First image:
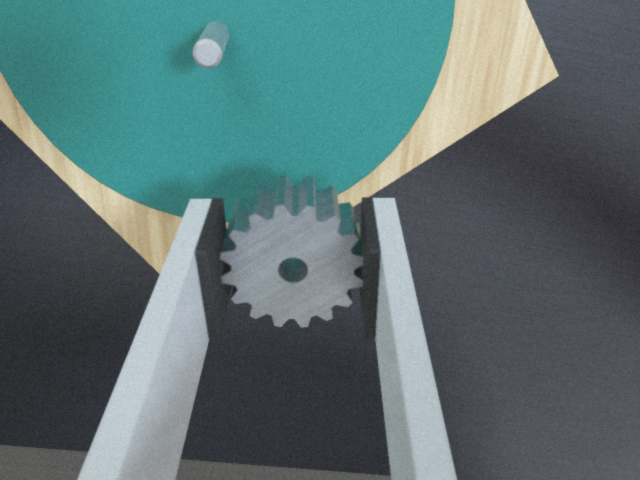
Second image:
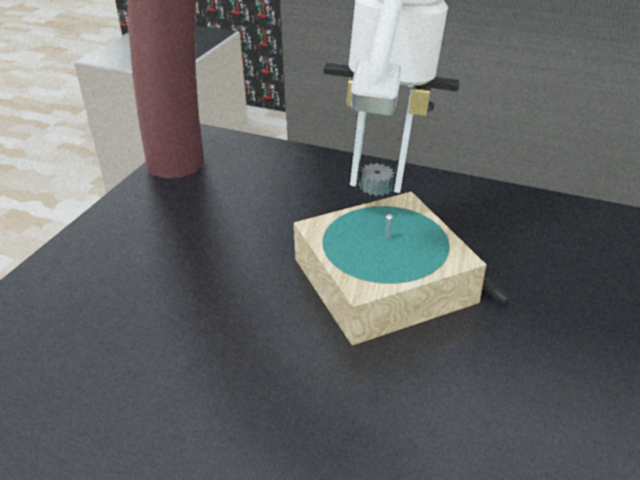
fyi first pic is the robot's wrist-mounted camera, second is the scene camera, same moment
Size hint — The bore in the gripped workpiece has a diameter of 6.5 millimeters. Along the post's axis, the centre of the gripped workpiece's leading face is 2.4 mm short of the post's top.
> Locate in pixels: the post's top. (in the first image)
(206, 54)

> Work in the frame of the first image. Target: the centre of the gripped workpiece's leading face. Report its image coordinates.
(294, 235)

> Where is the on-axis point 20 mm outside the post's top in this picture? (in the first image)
(195, 78)

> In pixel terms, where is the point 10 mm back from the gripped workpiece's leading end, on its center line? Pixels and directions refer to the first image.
(293, 257)

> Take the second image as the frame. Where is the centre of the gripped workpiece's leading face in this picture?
(375, 186)

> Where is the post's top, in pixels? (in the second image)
(389, 215)

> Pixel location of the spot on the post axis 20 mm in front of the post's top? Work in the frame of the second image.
(390, 196)

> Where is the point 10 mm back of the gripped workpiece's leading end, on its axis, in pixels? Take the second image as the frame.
(376, 177)

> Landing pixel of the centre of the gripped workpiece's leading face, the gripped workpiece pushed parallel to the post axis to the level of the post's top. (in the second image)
(375, 188)

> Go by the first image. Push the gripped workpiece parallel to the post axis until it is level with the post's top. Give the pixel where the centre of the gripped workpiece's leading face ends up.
(293, 230)

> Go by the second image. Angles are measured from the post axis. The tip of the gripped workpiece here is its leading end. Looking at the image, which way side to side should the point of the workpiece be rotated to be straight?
Right

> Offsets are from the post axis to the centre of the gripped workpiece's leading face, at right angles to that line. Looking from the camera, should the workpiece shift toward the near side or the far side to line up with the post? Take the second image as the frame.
Near side

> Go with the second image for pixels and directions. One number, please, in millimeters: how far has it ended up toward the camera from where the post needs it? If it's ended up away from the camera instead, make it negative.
-42.8 mm
